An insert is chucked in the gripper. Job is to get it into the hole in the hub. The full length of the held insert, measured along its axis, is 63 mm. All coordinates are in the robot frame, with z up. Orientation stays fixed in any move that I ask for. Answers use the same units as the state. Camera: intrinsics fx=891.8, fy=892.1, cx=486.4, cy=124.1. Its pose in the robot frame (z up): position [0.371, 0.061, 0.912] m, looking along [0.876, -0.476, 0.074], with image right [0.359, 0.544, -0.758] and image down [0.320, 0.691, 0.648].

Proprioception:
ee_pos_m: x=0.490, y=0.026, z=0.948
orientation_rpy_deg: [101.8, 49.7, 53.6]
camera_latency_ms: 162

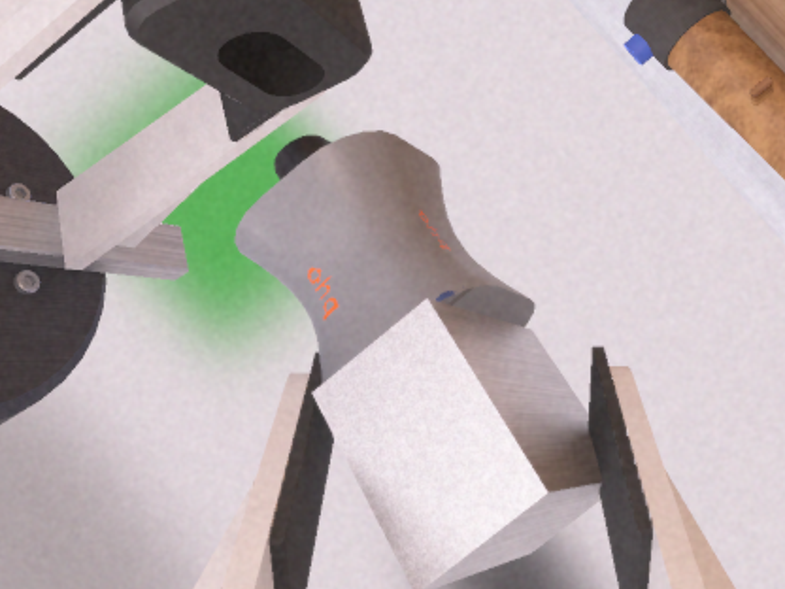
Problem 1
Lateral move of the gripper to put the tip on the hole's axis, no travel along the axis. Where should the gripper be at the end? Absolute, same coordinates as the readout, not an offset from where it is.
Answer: x=0.483, y=0.026, z=0.948
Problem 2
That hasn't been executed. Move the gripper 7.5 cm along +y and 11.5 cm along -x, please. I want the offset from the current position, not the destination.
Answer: x=-0.115, y=0.075, z=0.000
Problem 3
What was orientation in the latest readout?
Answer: [101.8, 49.7, 53.6]
